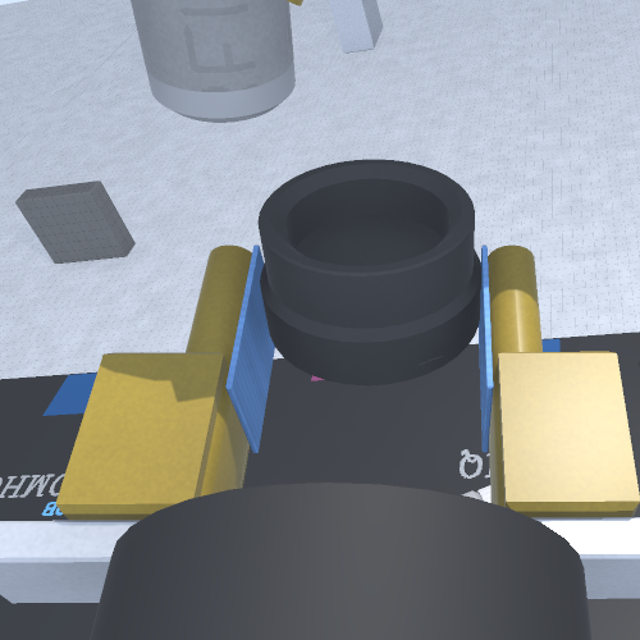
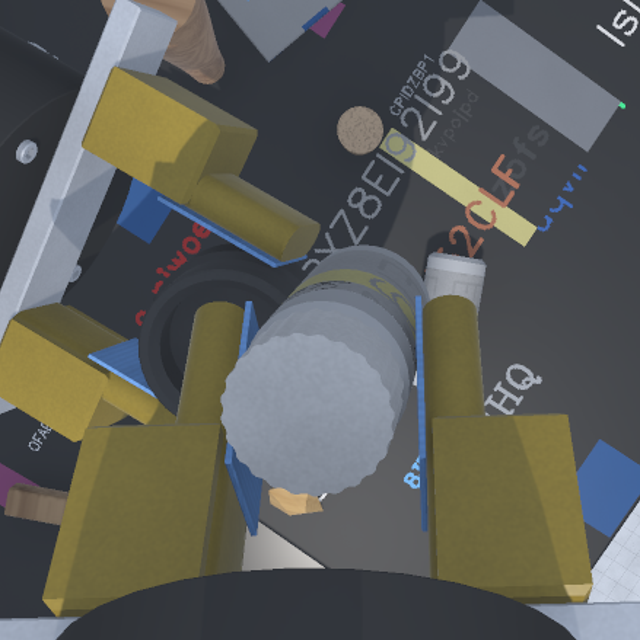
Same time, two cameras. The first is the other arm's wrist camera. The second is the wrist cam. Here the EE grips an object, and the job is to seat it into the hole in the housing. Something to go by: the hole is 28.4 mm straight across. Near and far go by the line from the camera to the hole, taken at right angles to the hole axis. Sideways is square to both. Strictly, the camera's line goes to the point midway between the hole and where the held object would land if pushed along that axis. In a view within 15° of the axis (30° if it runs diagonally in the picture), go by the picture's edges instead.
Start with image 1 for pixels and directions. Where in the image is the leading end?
(225, 92)
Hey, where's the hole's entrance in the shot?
(367, 210)
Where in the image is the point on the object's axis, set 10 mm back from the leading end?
(217, 39)
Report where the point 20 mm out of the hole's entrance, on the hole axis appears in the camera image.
(358, 99)
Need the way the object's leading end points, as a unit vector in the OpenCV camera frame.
[-0.07, 0.71, 0.70]
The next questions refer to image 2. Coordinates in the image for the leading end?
(367, 306)
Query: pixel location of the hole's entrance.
(224, 354)
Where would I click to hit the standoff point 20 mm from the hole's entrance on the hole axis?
(203, 385)
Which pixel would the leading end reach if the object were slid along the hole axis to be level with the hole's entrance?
(370, 292)
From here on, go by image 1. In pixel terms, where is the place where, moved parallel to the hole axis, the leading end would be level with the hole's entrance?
(237, 151)
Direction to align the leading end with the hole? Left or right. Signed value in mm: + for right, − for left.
21.4
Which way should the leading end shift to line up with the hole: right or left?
right
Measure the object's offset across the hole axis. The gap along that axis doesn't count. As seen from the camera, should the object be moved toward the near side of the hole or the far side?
near
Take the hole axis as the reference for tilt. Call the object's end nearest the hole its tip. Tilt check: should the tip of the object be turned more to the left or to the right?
right
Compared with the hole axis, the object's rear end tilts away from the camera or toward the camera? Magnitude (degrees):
5 degrees toward
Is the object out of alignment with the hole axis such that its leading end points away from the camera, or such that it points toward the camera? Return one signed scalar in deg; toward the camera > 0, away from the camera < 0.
-5
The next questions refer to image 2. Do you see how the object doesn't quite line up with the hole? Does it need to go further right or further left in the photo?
It needs to go further left.
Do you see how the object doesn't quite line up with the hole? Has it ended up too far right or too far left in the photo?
It's ended up too far right.
